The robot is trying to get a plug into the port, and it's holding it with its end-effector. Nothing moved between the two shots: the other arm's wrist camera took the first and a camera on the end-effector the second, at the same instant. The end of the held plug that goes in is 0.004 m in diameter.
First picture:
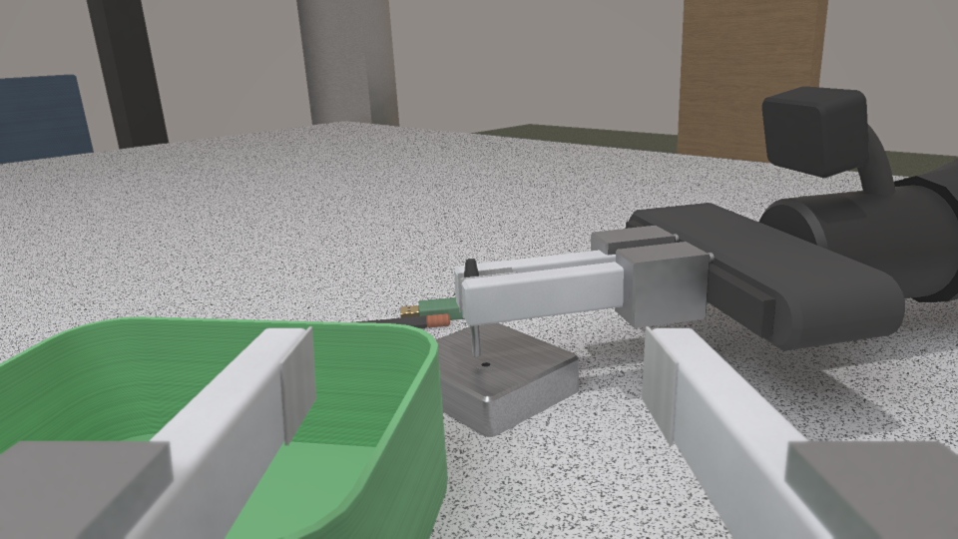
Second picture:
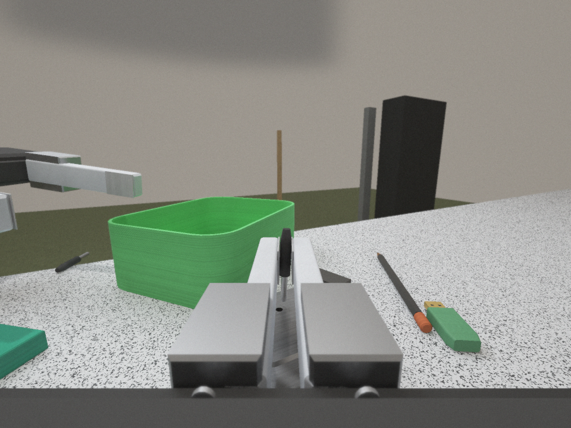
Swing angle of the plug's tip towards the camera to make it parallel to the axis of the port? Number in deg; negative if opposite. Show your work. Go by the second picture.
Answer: If it were straight, the plug would be seen about 60° from end-on
It's seen about 60° from end-on
Its top leans 60 - 60 = 0°
Answer: 0

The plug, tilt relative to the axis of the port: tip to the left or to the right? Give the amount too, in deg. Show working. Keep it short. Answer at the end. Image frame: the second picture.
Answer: Tip at (283, 300)
30 mm back along its center line: (285, 256)
If it were straight, that would be at (283, 256)
The difference has a component of 2.0 px to the right
At about 1.62 px/mm, that's 2.0 / 1.62 = 1.2 mm
Its top leans asin(1.2 / 30) = 2° that way, so its tip points to the left
Answer: 2° left

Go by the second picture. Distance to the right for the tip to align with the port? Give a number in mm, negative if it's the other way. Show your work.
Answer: Tip at (283, 300), port at (279, 309)
Gap along the axis ≈ 3.9 mm
Pushed straight in, it lands at (283, 306)
Its miss has a component of 4.3 px to the right
Scale that way ≈ 1.57 px/mm
Offset = 4.3 / 1.57 = 2.7 mm
Answer: -2.7

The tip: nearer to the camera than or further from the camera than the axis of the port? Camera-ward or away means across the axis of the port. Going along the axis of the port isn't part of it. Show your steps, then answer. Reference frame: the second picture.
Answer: The second picture: tip at (283, 300), port at (279, 309)
The first picture: tip at (476, 356), port at (485, 364)
Let g be the gap along the axis, d the offset away from the second picture's camera, and s the offset to the right in the second picture
s ≈ 2.7 mm
In the second picture it looks 5.2 mm out along the axis: 0.85 g + 0.53 d = 5.2
In the first picture it looks -4.2 mm across the axis (right is positive): -0.98 d - 0.21 s = -4.2
Solving: g = 3.8 mm, d = 3.7 mm
Answer: further
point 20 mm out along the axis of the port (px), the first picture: (483, 326)
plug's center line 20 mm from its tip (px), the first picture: (474, 316)
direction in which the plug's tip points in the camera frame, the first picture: [0.06, 0.96, 0.28]
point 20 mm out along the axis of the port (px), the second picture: (279, 280)
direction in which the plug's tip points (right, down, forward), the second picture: [-0.04, 0.98, 0.21]
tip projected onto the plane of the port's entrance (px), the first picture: (477, 363)
